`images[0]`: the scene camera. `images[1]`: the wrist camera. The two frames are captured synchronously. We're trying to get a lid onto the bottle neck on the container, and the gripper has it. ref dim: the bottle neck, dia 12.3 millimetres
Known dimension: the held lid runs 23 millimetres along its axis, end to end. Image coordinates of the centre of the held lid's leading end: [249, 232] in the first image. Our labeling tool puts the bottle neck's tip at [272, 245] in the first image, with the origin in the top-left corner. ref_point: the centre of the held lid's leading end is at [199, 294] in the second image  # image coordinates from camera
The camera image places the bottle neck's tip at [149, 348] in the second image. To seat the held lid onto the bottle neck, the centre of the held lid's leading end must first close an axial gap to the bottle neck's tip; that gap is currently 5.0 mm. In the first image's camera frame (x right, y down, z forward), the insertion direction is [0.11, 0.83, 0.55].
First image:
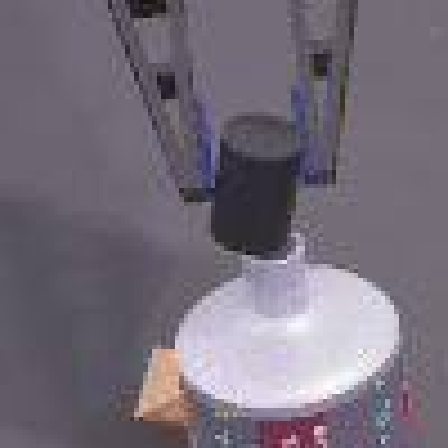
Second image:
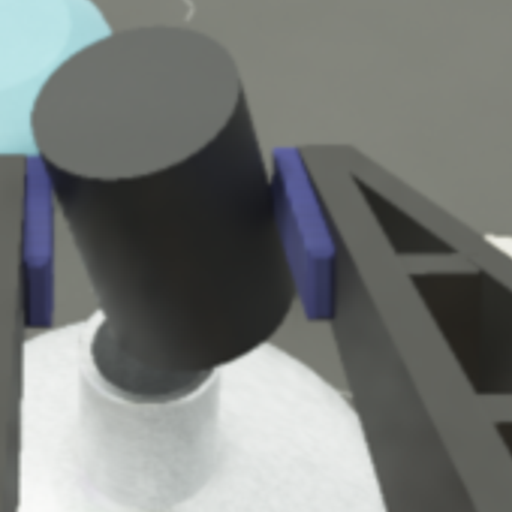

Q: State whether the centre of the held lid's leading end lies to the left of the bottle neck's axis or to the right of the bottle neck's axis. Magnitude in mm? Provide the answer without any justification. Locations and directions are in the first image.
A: 4 mm left
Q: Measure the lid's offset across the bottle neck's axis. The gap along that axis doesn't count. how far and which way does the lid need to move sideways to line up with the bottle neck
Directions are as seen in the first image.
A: 4 mm right
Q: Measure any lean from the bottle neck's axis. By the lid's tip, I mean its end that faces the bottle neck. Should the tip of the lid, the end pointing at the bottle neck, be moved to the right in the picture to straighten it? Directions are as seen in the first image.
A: Yes
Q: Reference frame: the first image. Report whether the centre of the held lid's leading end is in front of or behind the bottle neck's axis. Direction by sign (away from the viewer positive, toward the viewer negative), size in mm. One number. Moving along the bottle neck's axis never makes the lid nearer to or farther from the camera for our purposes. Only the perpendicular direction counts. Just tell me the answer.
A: -1
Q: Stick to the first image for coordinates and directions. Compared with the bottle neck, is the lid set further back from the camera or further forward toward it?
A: Further forward
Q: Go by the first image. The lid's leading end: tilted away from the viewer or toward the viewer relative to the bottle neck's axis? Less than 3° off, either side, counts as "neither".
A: neither
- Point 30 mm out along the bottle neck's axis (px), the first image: [253, 122]
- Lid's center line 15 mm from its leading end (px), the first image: [258, 170]
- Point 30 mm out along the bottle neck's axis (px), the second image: [153, 81]
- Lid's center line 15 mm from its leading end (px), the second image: [158, 171]
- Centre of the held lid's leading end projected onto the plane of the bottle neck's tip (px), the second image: [198, 334]
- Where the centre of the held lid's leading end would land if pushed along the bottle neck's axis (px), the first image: [252, 252]
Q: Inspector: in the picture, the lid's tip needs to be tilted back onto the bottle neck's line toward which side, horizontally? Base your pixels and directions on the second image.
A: Left
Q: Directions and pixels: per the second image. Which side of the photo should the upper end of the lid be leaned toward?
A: The right.
